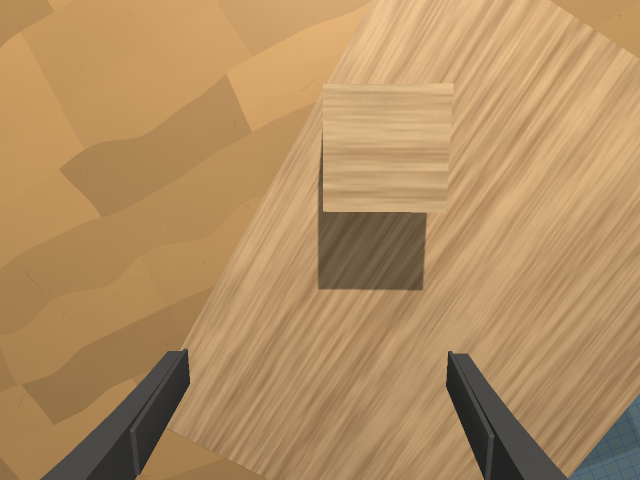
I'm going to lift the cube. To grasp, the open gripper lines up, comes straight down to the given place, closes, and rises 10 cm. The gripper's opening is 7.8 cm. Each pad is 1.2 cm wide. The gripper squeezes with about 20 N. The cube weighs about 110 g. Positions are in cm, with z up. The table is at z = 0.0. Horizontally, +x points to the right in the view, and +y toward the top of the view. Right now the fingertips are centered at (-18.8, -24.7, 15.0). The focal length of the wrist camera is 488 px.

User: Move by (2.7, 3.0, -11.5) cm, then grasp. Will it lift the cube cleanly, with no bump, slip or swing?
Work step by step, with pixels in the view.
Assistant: Open fingertips: (301, 204) and (453, 204)
Their height above the table: 3.6 cm
Way in: clear.
The fingers overlap it by 2.2 cm from their tips.
Width at the pads: 5.7 cm
Once gripped, the pads press on it head-on.
Weight: about 110 g
Center of mass: (380, 146), 2.8 cm horizontally from the middle of where it's gripped
The pads can hold that.
Answer: Yes.

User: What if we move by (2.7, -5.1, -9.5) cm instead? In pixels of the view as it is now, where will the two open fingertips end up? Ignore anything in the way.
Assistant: (301, 366) and (453, 368)

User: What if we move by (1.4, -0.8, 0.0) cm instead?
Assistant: (236, 389) and (492, 392)

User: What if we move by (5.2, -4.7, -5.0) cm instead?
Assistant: (351, 409) and (537, 412)

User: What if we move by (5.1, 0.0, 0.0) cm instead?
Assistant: (357, 368) and (620, 371)

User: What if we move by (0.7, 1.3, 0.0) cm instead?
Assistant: (209, 328) and (472, 330)

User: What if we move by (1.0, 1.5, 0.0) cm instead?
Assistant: (220, 320) and (485, 322)

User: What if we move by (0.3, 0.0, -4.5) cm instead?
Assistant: (231, 310) and (430, 311)
